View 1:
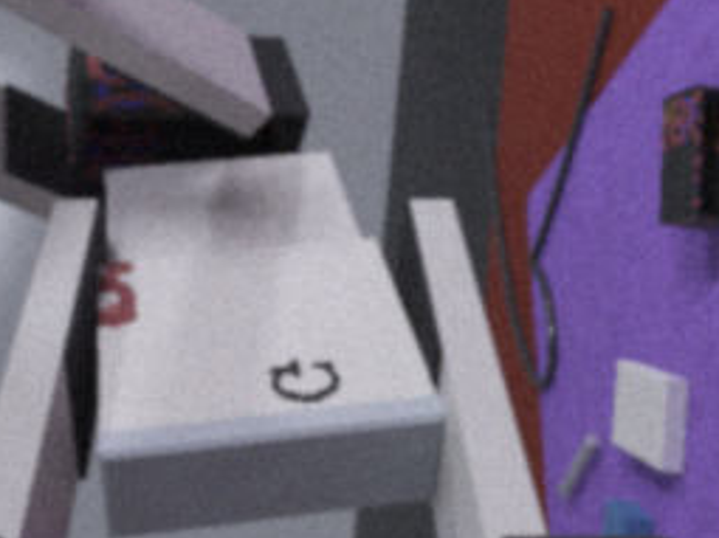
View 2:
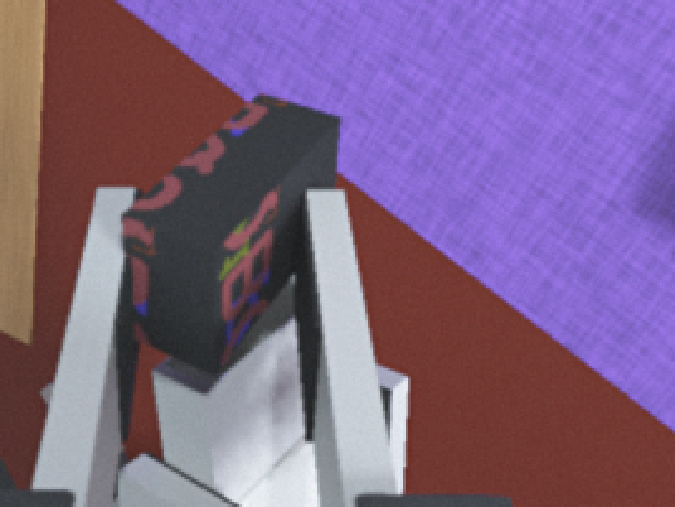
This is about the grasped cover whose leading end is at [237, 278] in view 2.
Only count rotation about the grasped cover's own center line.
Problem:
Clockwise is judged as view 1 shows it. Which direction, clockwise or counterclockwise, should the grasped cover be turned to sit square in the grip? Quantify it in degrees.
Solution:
30° clockwise
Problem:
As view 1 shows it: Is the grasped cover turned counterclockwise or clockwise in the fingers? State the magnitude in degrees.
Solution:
30° counterclockwise
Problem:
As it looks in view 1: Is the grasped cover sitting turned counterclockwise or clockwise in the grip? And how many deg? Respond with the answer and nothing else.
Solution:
30° counterclockwise
